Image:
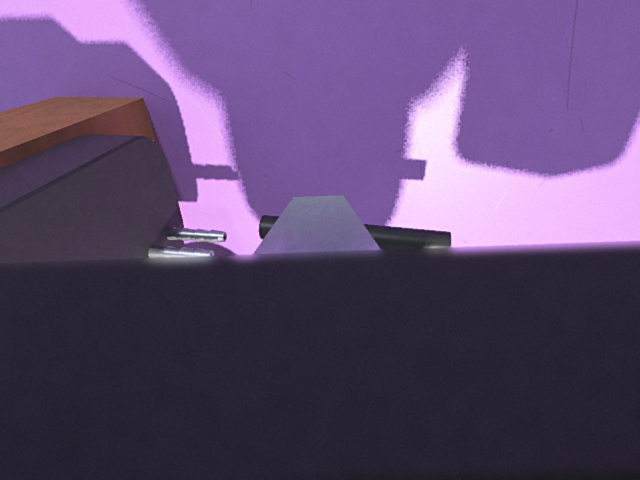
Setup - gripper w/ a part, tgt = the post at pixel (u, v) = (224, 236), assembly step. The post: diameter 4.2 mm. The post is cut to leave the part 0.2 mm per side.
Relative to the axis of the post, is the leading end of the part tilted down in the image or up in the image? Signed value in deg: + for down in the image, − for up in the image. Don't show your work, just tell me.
-2

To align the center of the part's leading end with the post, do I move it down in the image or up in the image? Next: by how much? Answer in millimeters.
Down, 3.6 mm

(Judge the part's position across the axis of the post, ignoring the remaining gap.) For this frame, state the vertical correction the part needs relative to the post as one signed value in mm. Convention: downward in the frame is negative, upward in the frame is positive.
-3.6 mm

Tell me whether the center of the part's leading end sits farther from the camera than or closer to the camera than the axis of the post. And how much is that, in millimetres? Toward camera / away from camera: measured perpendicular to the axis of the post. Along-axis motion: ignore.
Closer, 5.1 mm

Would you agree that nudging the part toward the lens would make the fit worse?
Yes
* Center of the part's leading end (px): (262, 227)
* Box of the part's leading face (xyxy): [258, 214, 265, 239]
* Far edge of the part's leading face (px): (265, 227)
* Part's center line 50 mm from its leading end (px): (438, 243)
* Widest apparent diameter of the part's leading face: 25 px
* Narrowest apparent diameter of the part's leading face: 7 px
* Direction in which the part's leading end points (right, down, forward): [-0.99, -0.10, 0.12]
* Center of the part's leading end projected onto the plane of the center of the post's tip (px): (218, 224)
